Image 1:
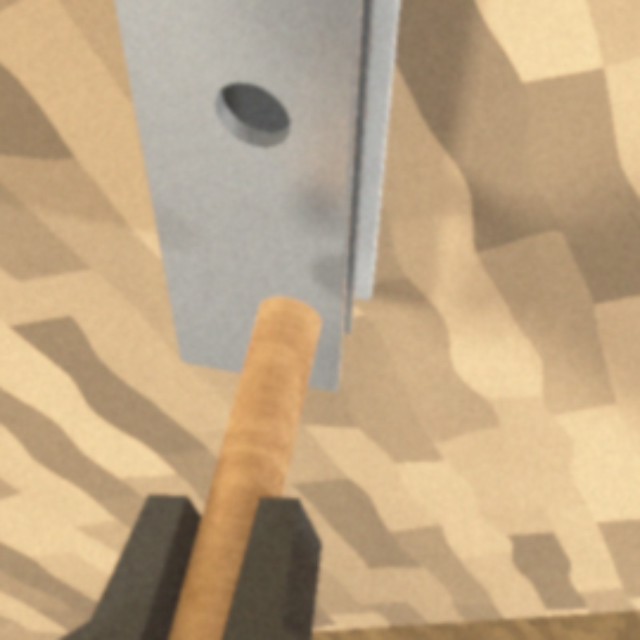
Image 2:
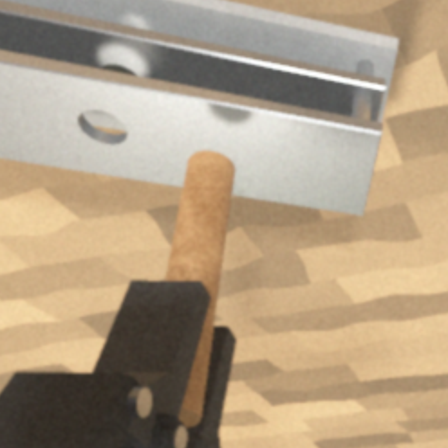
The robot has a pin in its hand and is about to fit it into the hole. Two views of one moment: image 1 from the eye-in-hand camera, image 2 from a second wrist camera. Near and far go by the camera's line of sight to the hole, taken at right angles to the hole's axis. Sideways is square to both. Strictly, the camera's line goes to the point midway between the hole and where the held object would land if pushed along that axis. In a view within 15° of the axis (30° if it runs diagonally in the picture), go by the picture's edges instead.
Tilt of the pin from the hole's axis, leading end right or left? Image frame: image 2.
left
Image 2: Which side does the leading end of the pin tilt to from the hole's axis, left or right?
left
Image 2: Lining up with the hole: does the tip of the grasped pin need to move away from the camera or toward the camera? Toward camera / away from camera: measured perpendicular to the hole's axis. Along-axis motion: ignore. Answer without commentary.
away
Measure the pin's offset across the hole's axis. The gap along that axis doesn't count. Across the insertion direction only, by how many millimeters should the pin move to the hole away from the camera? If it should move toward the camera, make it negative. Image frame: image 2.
+16 mm
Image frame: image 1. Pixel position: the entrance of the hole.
(253, 116)
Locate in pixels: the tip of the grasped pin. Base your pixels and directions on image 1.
(290, 317)
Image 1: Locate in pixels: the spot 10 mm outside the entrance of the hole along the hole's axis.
(238, 156)
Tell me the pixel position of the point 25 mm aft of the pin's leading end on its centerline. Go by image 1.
(261, 433)
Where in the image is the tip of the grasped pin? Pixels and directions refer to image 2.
(211, 166)
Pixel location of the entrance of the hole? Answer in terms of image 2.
(103, 127)
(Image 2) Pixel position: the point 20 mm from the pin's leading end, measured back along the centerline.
(201, 231)
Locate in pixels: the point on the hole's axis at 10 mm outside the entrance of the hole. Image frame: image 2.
(92, 155)
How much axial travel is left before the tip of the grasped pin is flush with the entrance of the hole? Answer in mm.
14 mm
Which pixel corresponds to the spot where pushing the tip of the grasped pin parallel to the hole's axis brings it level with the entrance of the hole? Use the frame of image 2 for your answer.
(222, 125)
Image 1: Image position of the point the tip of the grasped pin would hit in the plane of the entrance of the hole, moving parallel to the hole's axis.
(305, 260)
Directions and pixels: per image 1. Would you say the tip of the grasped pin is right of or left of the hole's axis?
right
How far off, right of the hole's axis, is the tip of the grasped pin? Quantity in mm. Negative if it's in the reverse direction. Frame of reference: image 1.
15
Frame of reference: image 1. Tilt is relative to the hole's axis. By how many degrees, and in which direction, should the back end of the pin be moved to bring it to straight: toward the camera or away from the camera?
3°, toward the camera
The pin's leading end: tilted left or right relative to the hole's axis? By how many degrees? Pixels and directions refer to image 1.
1° left
